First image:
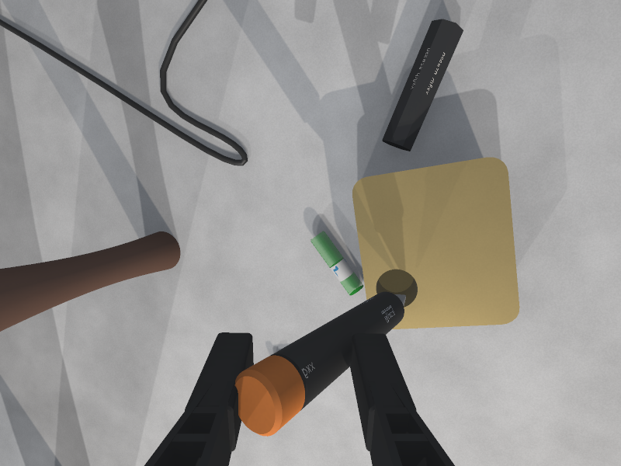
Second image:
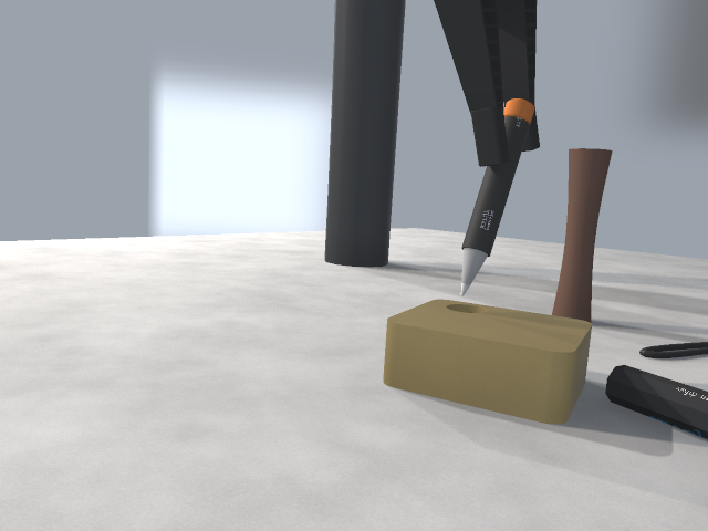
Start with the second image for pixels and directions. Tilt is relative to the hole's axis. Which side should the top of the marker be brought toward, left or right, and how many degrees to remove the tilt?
Left, 12°
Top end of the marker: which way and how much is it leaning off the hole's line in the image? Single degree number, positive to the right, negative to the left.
12°
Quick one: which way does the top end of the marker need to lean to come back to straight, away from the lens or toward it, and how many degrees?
Toward the lens, 17°
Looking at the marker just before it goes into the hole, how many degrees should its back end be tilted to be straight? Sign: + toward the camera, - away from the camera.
+17°
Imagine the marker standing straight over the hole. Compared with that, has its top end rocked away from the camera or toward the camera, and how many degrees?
Away from the camera, 17 degrees.
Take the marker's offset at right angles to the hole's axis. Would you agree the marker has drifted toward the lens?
Yes
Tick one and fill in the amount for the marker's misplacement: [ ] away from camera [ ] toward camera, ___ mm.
Toward camera, 2.7 mm
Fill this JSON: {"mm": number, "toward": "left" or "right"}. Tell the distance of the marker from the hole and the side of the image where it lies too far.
{"mm": 2.7, "toward": "left"}
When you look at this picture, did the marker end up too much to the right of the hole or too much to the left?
left
